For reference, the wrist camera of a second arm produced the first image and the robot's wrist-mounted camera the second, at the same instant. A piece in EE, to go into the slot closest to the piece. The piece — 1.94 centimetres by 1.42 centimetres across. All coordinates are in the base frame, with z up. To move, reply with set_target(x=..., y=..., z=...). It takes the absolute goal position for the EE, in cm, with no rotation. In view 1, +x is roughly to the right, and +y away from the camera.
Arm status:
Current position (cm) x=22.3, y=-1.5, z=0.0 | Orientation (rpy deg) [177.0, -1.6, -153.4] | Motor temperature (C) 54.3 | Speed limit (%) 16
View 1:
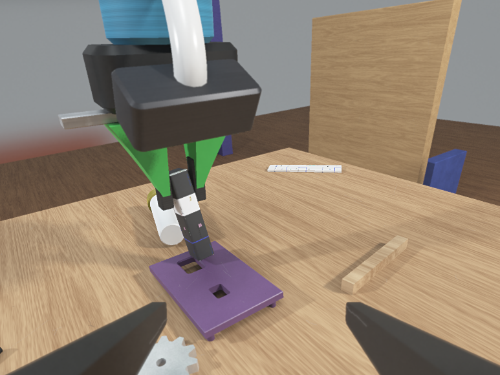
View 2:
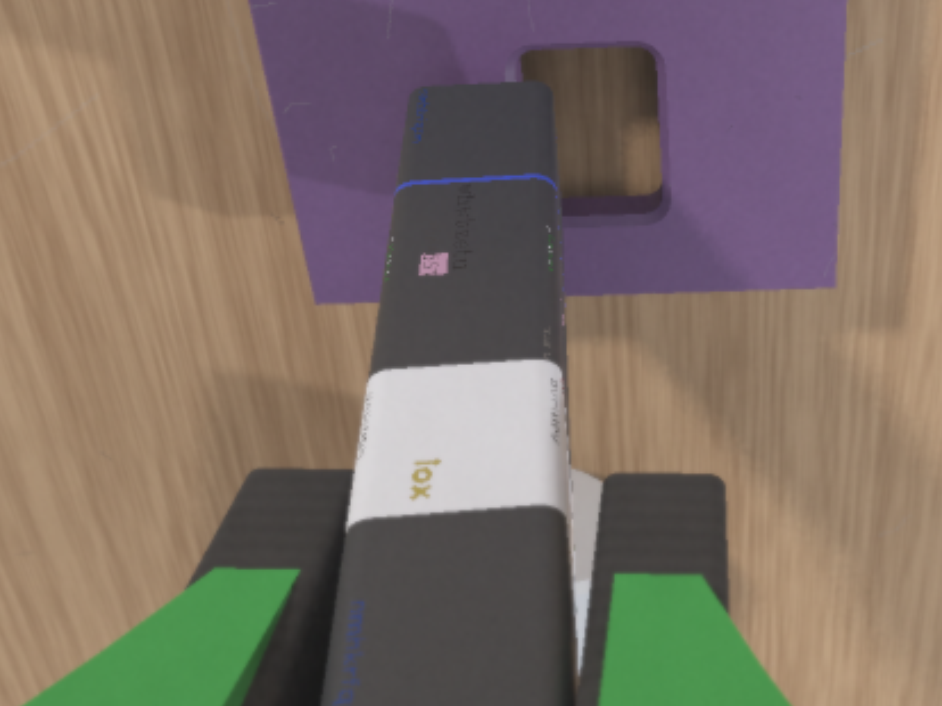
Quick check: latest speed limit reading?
16%
